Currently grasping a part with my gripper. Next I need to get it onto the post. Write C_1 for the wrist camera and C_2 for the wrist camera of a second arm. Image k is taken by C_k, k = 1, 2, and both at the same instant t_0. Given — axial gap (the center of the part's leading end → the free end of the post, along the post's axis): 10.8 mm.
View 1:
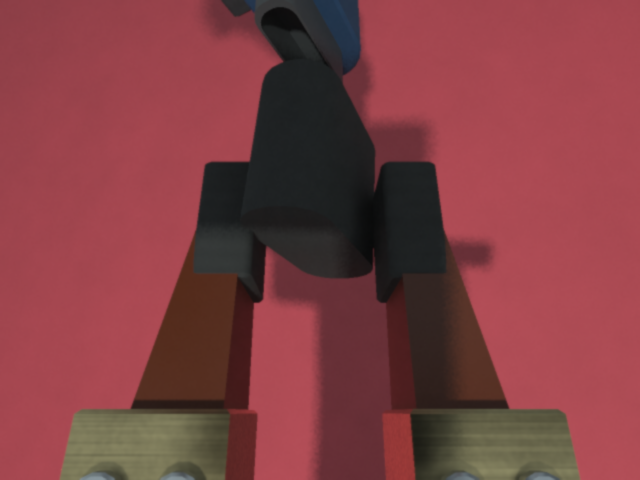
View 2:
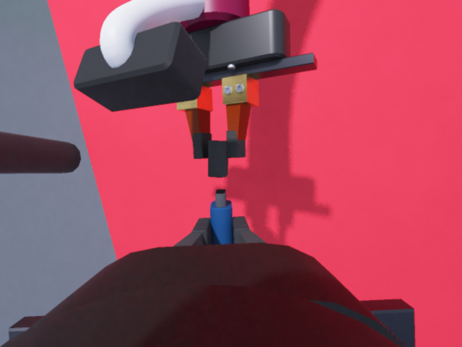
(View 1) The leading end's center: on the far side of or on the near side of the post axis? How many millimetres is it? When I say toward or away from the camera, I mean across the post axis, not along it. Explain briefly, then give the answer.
View 1: leading end at [324, 122], post at [303, 57]
View 2: leading end at [218, 175], post at [220, 191]
Let g be the gap along the axis, d the offset away from view 1's camera, and s the offset to the right in view 1
s ≈ 3.9 mm
In view 1 it looks 10.3 mm out along the axis: 0.67 g + 0.74 d - 0.03 s = 10.3
In view 2 it looks 11.5 mm out along the axis: 0.99 g + 0.13 d + 0.07 s = 11.5
Solving: g = 10.8 mm, d = 4.3 mm
Final answer: far side, 4.3 mm
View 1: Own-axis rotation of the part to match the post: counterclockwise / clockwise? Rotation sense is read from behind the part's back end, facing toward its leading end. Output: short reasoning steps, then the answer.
Across its leading end, its midline runs from [291, 130] to [359, 114]
Matched to the post, that would run from [292, 131] to [358, 112]
So it's rolled about 3° clockwise
Final answer: counterclockwise
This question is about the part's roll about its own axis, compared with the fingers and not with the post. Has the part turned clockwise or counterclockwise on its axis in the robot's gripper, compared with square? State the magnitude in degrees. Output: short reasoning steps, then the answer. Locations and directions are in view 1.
Across its leading end, its midline runs from [291, 130] to [359, 114]
Square in the fingers, that would run from [287, 120] to [360, 124]
So it's rolled about 24° counterclockwise
Final answer: counterclockwise, 24 deg
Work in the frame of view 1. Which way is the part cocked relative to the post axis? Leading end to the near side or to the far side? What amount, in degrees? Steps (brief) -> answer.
Leading end at [324, 122]
20 mm back along its center line: [316, 225]
If it were straight, that would be at [324, 224]
The difference has a component of 0.6 px to the far side
At about 2.73 px/mm, that's 0.6 / 2.73 = 0.2 mm
Its back end leans asin(0.2 / 20) = 1° that way, so its leading end points to the near side
Final answer: near side, 1 deg
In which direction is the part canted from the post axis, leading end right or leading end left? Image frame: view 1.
right
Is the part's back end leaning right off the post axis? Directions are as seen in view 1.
no
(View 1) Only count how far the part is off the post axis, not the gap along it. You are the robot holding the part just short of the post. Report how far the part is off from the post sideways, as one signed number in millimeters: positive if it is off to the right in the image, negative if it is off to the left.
+3.9 mm
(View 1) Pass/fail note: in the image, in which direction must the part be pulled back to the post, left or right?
Left
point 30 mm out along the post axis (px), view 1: [299, 207]
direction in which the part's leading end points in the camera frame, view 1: [0.07, -0.92, 0.39]
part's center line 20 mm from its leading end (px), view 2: [219, 146]
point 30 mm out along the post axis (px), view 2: [219, 147]
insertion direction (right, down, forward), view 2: [0.04, 1.00, 0.08]
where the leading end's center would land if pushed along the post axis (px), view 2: [218, 190]
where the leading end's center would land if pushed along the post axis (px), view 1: [324, 76]
